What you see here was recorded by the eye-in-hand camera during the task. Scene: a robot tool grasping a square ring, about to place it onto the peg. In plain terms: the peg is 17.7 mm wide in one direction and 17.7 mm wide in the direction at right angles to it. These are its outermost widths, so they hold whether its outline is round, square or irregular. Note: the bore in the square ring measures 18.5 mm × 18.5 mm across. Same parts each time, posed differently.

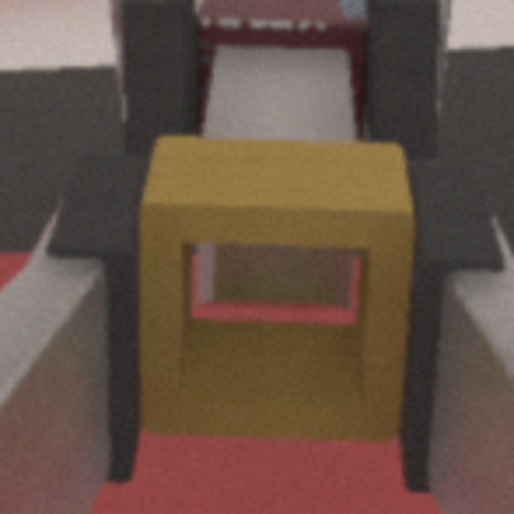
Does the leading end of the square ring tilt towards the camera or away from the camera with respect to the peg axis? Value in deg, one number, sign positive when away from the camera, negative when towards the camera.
0.0

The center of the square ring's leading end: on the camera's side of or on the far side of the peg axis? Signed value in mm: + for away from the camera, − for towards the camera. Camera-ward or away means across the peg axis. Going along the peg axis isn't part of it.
0.0

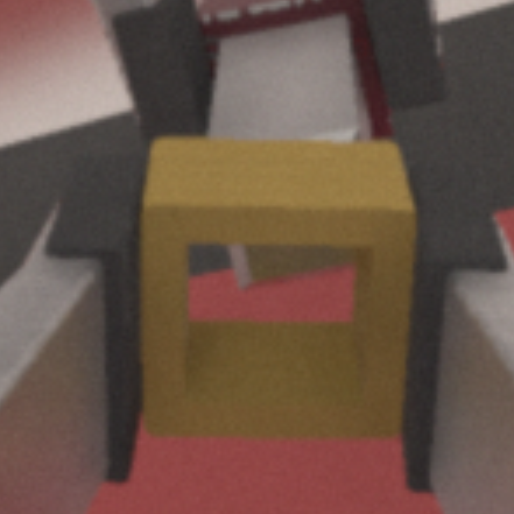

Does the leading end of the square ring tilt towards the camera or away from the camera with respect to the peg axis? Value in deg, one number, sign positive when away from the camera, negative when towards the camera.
0.5

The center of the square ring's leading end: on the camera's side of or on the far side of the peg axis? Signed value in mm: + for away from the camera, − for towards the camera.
1.5
